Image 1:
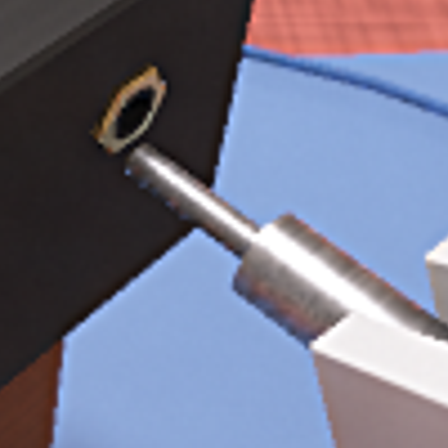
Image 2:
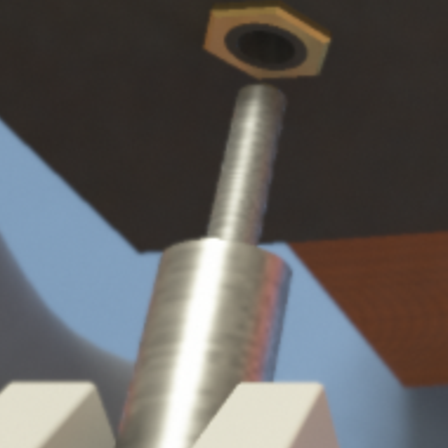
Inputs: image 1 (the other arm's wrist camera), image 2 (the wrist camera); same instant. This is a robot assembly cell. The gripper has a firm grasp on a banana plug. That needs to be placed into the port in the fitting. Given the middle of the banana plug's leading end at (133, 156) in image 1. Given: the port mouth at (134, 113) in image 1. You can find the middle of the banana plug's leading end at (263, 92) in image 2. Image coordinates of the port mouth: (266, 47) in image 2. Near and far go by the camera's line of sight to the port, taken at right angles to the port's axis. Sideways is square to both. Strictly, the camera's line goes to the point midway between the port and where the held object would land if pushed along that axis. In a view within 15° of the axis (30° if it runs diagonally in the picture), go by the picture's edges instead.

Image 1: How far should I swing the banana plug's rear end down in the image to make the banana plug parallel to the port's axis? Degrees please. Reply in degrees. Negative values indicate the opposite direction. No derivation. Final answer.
-1

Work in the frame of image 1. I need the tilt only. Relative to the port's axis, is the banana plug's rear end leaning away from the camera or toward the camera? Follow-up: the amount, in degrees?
away, 1 degree
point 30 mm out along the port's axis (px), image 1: (364, 273)
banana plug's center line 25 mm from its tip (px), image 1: (317, 293)
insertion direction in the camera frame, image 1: [-0.71, -0.52, 0.47]
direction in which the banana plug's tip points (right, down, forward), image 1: [-0.71, -0.54, 0.46]
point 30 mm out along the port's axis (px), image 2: (198, 355)
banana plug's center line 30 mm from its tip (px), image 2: (199, 403)
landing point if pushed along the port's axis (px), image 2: (267, 76)
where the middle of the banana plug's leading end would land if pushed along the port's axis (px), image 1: (120, 147)
